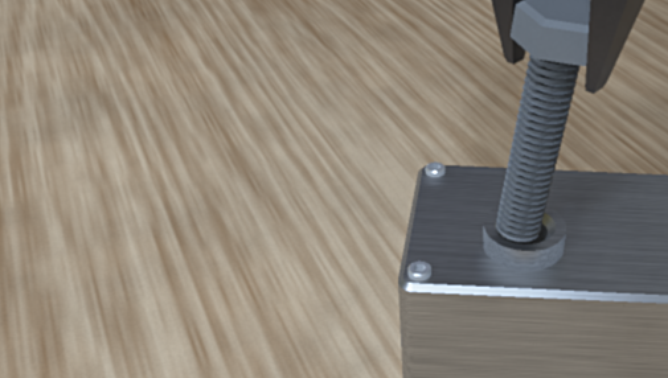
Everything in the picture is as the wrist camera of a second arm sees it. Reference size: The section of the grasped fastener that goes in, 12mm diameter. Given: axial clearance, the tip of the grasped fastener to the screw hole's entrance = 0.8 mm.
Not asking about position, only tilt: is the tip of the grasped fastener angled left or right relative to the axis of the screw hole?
Left

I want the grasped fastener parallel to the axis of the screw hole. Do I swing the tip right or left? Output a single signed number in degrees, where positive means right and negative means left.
7

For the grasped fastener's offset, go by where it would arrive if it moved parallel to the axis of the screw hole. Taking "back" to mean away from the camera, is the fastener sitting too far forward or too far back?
too far forward

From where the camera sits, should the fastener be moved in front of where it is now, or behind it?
behind

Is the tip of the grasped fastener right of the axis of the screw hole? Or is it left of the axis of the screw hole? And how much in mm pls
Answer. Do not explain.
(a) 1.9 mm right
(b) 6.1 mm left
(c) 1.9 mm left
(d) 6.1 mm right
c

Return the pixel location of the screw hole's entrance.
(525,225)

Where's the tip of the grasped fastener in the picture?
(517,228)

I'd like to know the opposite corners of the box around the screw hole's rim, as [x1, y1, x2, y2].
[501, 211, 548, 239]

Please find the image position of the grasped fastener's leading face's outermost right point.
(539,232)

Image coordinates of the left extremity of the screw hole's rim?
(501,223)

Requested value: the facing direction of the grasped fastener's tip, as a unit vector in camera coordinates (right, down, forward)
[-0.14, 0.78, 0.61]

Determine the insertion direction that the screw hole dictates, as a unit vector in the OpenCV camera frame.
[-0.03, 0.79, 0.61]

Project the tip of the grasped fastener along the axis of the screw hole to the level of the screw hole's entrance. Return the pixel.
(517,231)
